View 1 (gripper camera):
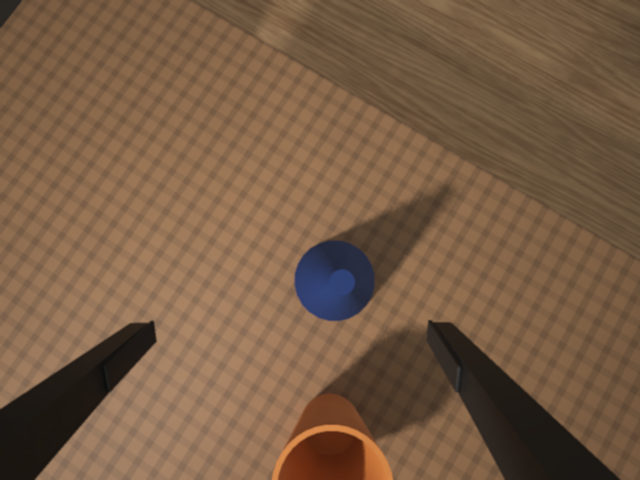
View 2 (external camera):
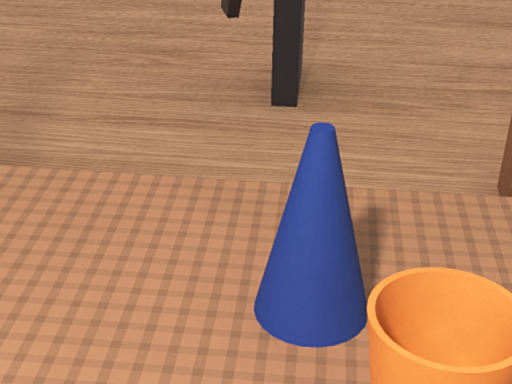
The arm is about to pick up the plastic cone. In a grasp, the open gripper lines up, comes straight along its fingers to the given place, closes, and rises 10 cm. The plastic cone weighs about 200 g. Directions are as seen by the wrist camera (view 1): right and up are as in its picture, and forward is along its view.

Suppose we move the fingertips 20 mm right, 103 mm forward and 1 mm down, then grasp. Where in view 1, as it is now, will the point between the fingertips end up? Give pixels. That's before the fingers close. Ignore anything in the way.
[337, 285]

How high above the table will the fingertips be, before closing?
102 mm

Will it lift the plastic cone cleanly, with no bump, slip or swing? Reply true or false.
true

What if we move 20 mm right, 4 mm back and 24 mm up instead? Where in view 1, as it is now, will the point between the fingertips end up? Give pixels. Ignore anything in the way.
[360, 249]

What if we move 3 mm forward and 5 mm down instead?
[291, 344]
